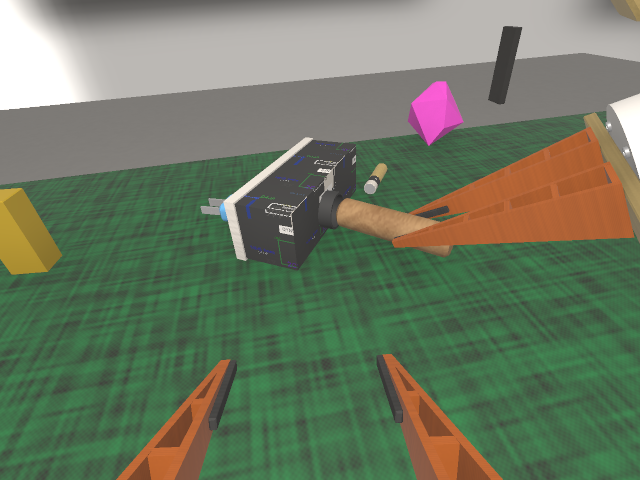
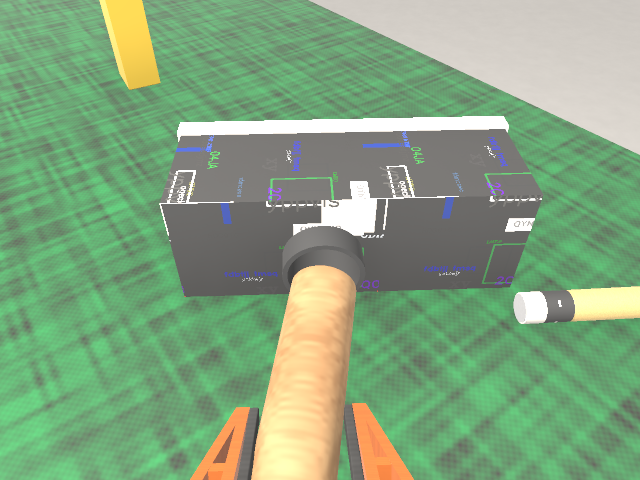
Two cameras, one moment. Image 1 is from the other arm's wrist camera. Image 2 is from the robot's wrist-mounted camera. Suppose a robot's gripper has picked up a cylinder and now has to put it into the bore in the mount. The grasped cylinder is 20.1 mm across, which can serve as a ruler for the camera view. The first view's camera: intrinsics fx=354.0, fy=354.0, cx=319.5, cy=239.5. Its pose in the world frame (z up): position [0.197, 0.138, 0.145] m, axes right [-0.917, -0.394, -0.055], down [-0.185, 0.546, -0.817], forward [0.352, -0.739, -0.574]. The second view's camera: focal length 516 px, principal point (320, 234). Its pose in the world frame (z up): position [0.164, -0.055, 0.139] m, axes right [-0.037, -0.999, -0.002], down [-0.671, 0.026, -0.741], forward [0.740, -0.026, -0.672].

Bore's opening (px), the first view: (337, 210)
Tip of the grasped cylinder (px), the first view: (341, 211)
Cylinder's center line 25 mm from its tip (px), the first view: (374, 220)
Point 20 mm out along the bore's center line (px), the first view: (365, 215)
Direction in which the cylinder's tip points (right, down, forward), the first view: [-0.84, -0.28, 0.46]
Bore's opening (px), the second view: (323, 275)
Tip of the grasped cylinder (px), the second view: (324, 283)
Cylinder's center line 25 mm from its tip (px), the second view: (313, 350)
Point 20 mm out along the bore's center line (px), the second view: (326, 326)
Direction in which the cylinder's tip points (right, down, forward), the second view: [0.13, -0.67, 0.73]
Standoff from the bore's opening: 3.1 mm
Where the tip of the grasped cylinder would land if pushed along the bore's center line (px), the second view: (324, 275)
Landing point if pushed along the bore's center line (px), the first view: (337, 210)

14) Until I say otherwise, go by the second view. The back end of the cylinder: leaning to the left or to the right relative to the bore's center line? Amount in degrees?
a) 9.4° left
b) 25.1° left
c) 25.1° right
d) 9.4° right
a

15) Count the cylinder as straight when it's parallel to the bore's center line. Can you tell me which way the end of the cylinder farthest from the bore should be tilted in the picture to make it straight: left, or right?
Right
